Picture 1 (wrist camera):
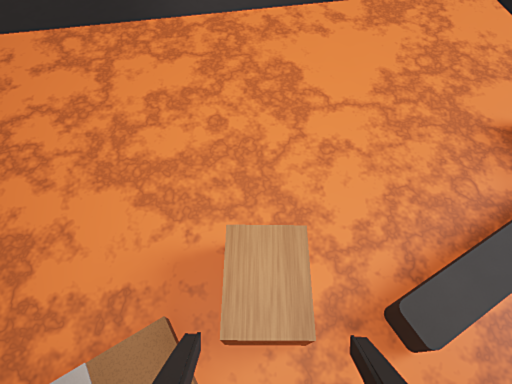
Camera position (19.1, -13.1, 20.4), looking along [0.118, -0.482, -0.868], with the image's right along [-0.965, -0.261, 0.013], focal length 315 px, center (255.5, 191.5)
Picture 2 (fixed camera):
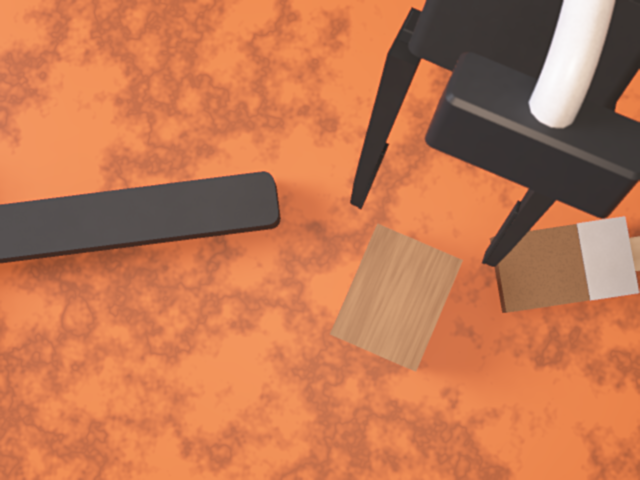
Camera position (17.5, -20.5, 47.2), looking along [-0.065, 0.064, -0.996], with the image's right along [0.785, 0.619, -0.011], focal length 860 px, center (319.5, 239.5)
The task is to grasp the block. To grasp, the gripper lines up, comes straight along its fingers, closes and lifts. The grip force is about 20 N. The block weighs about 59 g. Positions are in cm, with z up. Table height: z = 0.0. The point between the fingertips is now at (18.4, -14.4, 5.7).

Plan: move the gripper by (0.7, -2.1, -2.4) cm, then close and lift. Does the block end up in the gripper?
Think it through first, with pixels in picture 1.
Open fingertips: (209, 298) and (329, 300)
Their height above the table: 3.2 cm
Way in: clear.
The fingers overlap it by 0.5 cm from their tips.
Width at the pads: 4.6 cm
Once gripped, the pads press on it head-on.
Weight: about 59 g
Center of mass: (265, 285)
The pads can hold that.
Answer: Yes.

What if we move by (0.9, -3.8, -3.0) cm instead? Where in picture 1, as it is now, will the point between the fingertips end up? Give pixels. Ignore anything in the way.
(272, 270)

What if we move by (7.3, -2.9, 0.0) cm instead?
(146, 236)

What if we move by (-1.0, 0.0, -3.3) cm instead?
(289, 353)
